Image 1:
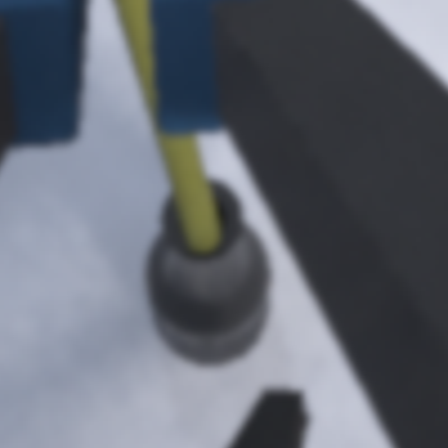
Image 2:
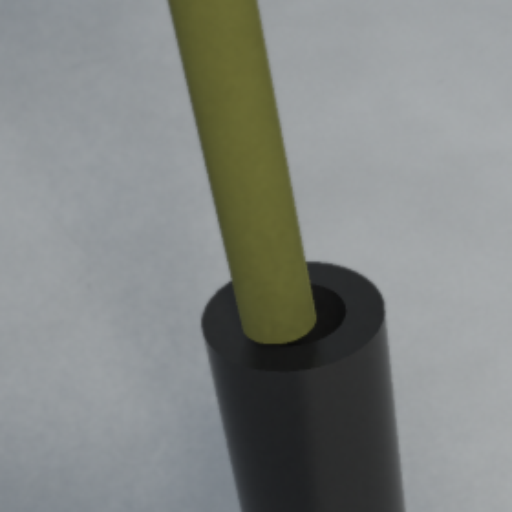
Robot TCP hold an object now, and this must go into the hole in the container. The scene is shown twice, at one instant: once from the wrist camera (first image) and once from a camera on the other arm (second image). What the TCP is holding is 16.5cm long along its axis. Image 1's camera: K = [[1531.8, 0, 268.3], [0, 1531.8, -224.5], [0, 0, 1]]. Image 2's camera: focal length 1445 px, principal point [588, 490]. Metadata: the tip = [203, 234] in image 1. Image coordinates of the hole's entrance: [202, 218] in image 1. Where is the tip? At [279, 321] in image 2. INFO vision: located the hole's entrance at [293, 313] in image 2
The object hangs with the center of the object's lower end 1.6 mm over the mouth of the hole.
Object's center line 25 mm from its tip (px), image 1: [192, 197]
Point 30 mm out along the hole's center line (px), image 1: [198, 174]
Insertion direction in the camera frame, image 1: [-0.01, 0.49, 0.87]
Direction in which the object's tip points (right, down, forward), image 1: [0.03, 0.51, 0.86]
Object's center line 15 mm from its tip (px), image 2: [245, 160]
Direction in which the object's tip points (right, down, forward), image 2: [0.02, 0.73, 0.68]
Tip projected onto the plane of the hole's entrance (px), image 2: [281, 337]
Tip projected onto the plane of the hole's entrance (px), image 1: [203, 236]

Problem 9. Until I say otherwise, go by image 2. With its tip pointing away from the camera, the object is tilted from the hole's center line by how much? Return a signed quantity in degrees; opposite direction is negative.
-2

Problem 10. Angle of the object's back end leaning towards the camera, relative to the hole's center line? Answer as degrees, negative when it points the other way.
-2

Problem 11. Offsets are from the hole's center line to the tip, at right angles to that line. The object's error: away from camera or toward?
Toward the camera.

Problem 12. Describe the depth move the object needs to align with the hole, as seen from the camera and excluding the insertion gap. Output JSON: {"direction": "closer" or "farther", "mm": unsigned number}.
{"direction": "farther", "mm": 3.0}

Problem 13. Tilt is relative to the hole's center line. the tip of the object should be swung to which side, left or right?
left

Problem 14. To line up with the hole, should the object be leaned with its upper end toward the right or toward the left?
Its upper end should be leaned toward the right.

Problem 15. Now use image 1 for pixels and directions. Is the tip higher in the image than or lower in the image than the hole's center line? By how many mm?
3.2 mm lower

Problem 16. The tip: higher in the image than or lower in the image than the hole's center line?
Lower
